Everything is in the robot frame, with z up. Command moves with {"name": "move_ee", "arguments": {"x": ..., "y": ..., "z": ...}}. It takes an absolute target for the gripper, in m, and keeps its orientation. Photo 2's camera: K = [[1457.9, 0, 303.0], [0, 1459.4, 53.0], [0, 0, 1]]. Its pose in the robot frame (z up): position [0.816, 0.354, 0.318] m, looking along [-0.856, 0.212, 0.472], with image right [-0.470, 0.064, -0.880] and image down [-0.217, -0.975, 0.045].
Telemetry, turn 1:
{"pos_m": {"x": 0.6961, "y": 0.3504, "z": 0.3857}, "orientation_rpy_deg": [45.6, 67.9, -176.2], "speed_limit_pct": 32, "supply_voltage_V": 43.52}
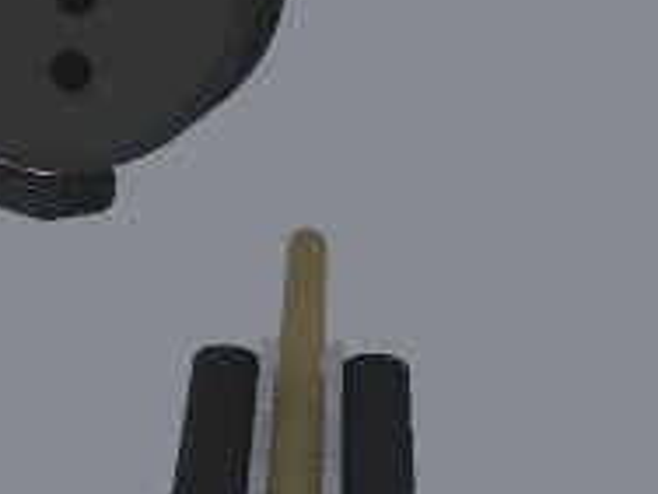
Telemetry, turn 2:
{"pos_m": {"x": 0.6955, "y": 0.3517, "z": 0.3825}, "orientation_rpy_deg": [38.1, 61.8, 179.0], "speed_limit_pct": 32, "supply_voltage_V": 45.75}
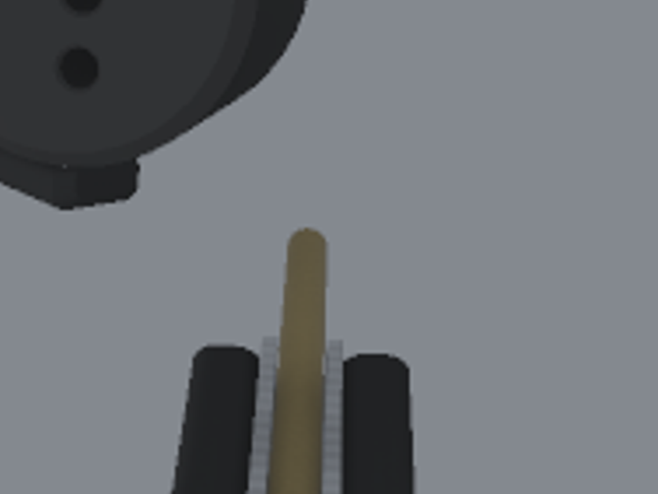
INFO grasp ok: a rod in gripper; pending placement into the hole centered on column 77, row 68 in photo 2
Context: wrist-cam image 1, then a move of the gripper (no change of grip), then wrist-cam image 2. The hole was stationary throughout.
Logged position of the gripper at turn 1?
{"x": 0.6961, "y": 0.3504, "z": 0.3857}
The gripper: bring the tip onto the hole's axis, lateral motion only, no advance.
{"name": "move_ee", "arguments": {"x": 0.7091, "y": 0.3696, "z": 0.4062}}
